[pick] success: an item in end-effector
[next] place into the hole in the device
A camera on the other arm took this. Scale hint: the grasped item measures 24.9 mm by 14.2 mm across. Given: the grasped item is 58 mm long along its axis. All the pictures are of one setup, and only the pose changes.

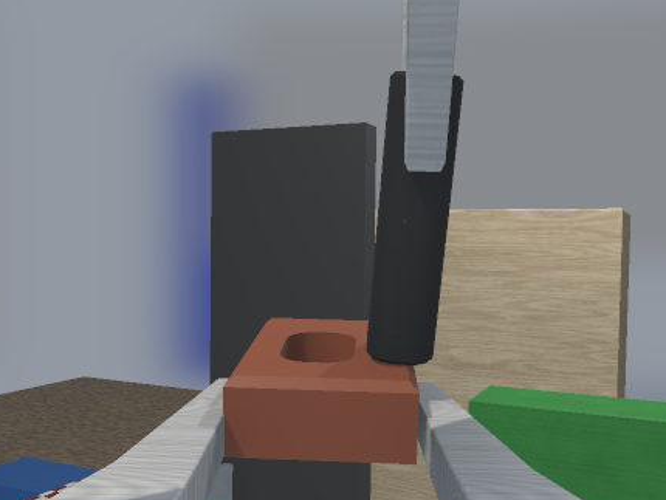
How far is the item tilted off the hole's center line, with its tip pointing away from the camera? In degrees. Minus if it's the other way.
4
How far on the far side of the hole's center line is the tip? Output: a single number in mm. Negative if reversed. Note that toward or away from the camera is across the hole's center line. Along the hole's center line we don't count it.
-3
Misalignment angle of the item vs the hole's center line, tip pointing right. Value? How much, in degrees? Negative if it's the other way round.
-3
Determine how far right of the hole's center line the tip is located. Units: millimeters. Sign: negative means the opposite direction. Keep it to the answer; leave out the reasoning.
18
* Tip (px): (398, 346)
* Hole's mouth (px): (319, 346)
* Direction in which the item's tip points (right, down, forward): [-0.08, 0.97, 0.23]
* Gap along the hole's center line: 1 mm

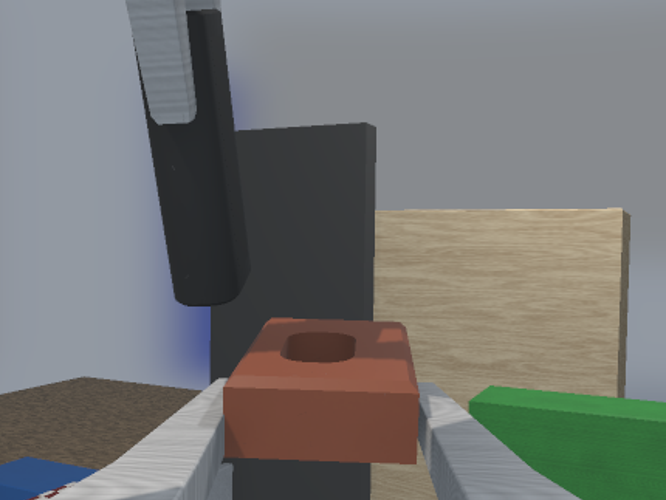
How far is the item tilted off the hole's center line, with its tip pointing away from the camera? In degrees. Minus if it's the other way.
11
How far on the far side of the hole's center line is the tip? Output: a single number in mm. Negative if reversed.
3
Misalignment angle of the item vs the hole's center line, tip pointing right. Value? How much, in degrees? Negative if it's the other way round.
6
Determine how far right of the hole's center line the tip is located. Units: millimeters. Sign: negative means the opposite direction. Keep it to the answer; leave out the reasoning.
-23
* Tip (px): (215, 285)
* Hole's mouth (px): (319, 346)
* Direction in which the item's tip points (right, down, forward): [0.07, 0.93, 0.36]
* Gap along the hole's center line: 13 mm

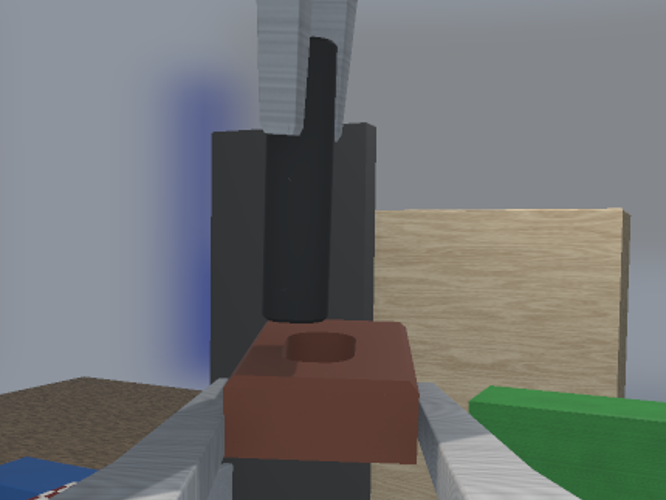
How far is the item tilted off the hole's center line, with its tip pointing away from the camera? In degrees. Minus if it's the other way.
-2
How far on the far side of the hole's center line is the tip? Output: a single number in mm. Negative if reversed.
0
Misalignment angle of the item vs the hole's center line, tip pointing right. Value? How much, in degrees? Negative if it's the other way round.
-1
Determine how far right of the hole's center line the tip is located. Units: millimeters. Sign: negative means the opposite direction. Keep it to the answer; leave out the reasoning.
-5
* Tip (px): (296, 313)
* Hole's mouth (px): (319, 346)
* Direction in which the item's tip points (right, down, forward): [-0.04, 0.99, 0.12]
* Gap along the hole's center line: 7 mm

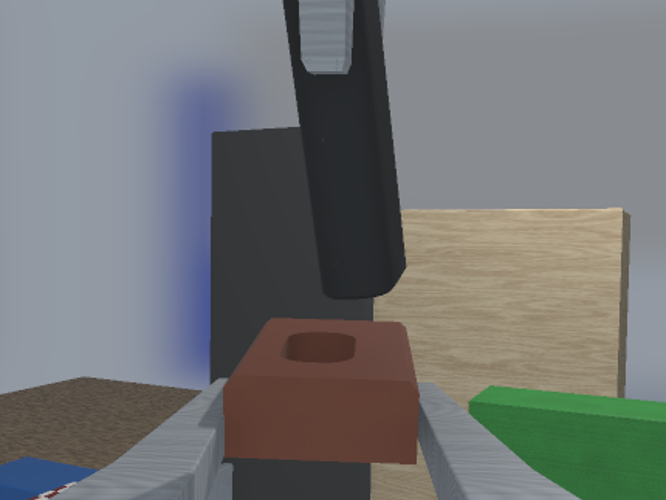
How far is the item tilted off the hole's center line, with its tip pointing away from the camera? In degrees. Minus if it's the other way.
5
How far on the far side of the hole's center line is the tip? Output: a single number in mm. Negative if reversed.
-15
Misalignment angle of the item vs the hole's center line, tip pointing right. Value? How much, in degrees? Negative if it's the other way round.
8
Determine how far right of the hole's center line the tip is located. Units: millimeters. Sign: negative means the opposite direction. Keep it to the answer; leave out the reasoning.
10
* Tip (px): (366, 282)
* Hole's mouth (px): (319, 346)
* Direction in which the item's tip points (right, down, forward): [0.12, 0.96, 0.24]
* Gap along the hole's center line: 17 mm

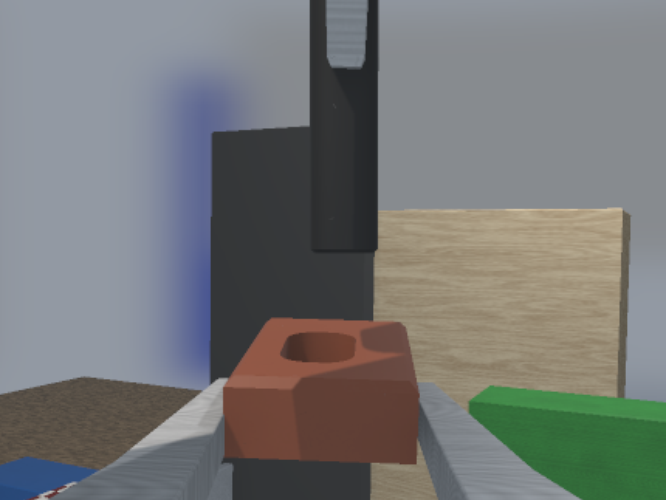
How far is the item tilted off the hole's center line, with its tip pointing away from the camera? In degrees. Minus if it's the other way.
-7
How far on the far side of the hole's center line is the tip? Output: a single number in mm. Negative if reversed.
-1
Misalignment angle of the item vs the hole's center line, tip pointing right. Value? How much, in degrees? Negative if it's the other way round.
1
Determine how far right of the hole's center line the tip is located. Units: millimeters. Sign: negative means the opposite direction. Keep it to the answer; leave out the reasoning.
5
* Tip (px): (345, 252)
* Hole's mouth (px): (319, 346)
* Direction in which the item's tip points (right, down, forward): [0.00, 1.00, 0.04]
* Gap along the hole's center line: 21 mm
